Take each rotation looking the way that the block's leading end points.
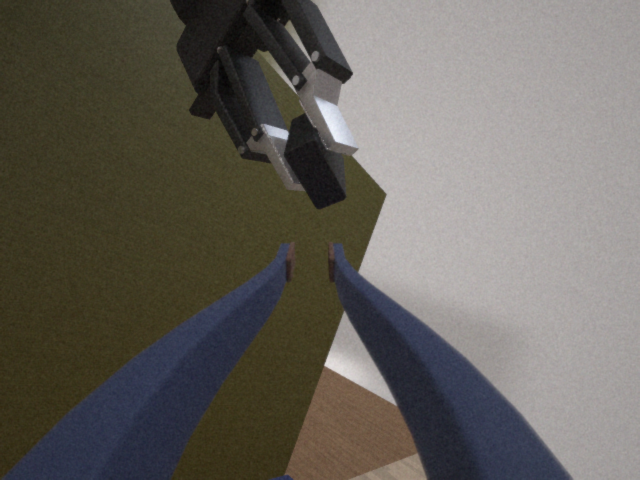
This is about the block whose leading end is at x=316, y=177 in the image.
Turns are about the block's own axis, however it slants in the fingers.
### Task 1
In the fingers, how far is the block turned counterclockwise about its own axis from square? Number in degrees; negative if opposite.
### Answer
22
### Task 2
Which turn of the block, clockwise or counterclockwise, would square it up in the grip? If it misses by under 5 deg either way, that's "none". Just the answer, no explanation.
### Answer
Clockwise
